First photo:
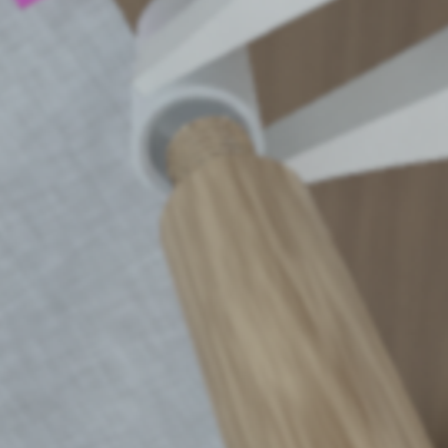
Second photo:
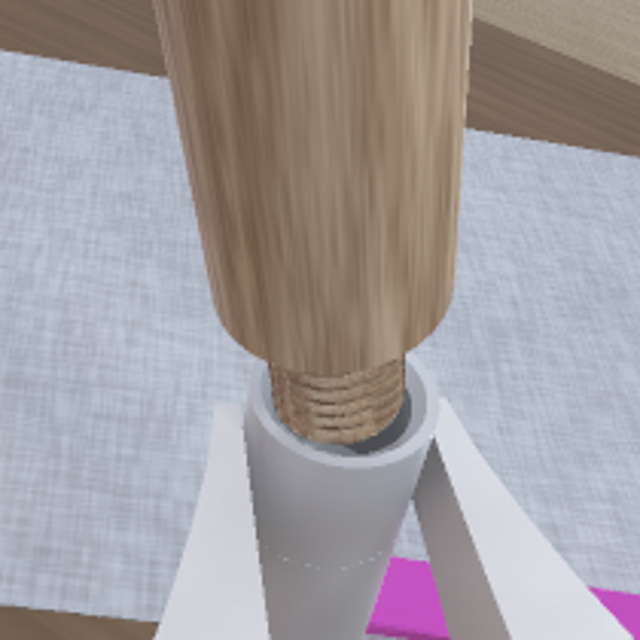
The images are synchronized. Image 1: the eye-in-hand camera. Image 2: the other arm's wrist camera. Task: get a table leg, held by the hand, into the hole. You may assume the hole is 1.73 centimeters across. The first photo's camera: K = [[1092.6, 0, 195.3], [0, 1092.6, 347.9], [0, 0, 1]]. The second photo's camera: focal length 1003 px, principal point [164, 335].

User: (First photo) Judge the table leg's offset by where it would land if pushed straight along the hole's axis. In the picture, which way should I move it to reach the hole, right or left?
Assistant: left

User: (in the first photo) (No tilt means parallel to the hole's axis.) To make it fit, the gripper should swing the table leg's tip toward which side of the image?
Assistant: Right

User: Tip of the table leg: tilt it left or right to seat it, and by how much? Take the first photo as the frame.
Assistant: Right by 9.7°

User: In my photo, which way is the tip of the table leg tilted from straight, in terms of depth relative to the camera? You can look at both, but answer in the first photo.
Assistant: Toward the camera

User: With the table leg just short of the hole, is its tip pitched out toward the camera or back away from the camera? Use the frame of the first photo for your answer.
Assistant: Out toward the camera

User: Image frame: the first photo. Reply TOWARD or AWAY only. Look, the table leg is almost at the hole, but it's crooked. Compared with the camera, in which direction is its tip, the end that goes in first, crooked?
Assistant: TOWARD
